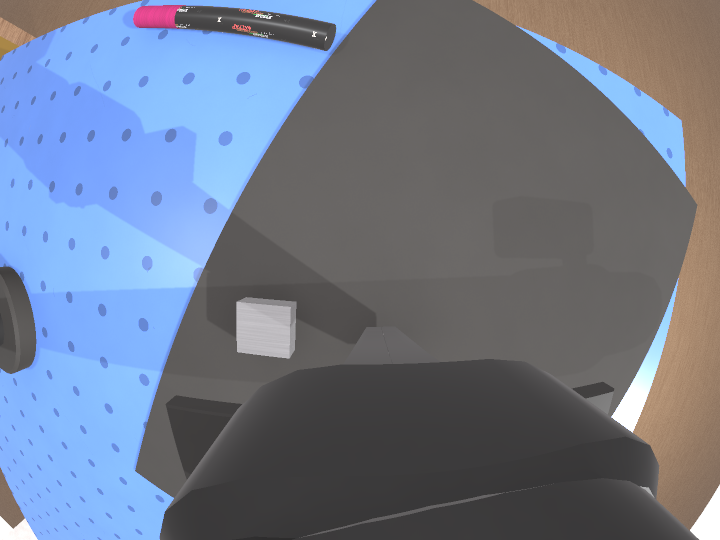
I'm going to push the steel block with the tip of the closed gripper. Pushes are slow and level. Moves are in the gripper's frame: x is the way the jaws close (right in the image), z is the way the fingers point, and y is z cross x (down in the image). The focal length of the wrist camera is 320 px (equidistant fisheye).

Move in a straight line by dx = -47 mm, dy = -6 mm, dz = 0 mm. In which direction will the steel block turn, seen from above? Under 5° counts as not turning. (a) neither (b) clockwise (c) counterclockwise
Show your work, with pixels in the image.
The push goes from (380, 341) to (283, 328).
In the image, it goes mostly left.
The center of mass is at (266, 326).
The push's line passes through the center of mass.
Pushing left, through the center of mass, slides it with almost no turn.
Answer: a

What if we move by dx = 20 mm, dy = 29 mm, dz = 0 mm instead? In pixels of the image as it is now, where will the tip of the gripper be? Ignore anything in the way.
(419, 394)

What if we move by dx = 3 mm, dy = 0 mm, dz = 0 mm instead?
(387, 341)
